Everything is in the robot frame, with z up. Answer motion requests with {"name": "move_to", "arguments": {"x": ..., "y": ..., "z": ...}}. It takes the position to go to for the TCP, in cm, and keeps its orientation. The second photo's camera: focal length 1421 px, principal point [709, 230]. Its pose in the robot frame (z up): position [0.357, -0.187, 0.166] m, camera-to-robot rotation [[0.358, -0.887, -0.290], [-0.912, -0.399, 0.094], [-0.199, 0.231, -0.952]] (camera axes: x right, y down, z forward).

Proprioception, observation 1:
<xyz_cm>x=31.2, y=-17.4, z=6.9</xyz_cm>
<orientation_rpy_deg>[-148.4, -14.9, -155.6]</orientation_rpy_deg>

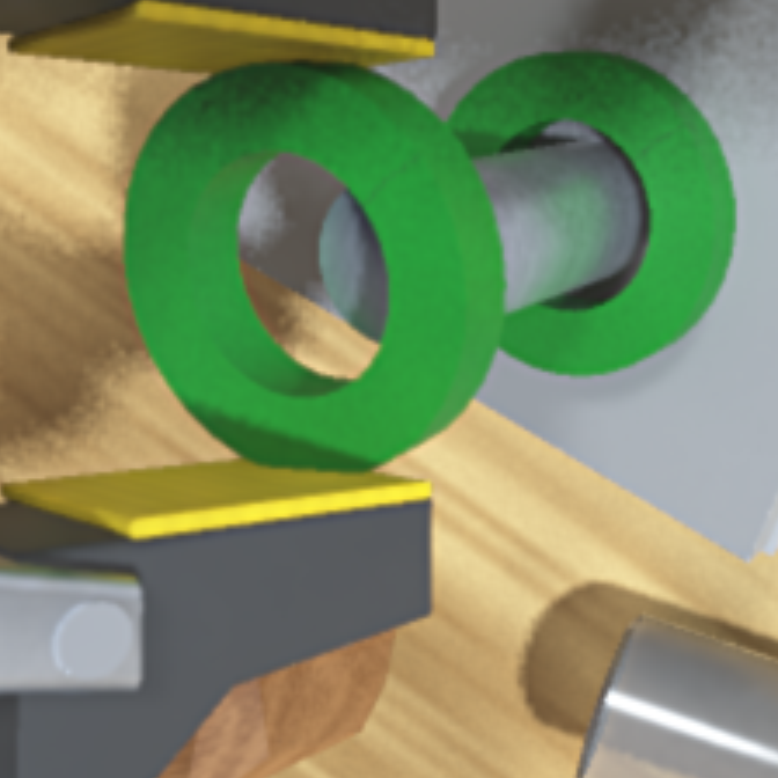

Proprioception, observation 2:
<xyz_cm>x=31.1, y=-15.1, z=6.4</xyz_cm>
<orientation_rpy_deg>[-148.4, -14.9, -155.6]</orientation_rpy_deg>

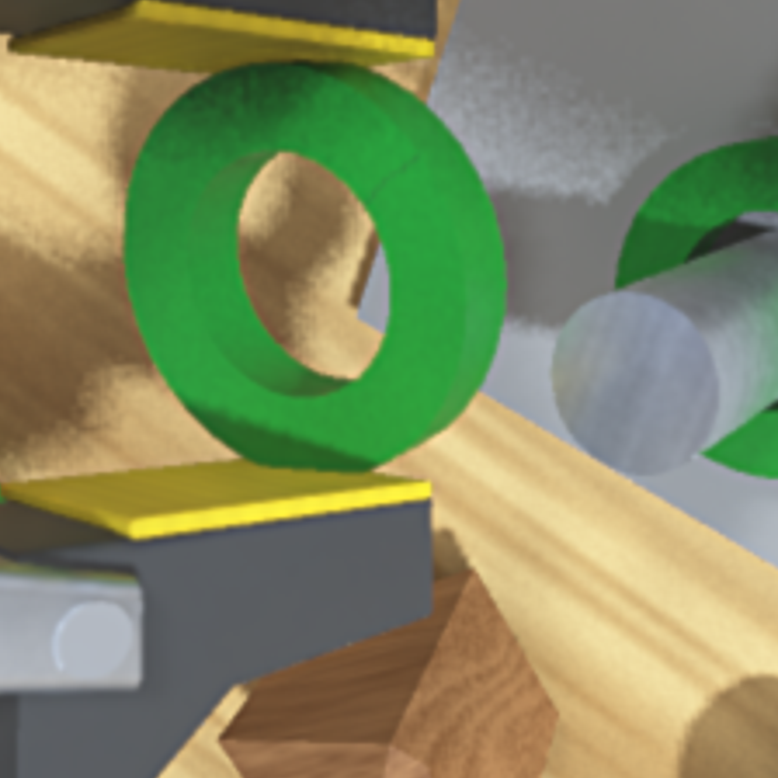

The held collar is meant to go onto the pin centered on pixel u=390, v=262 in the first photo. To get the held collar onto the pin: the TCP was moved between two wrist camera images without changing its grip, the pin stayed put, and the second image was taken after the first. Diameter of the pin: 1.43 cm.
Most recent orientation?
[-148.4, -14.9, -155.6]
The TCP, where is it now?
x=31.1, y=-15.1, z=6.4
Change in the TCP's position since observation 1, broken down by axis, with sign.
x=-0.1, y=2.3, z=-0.5
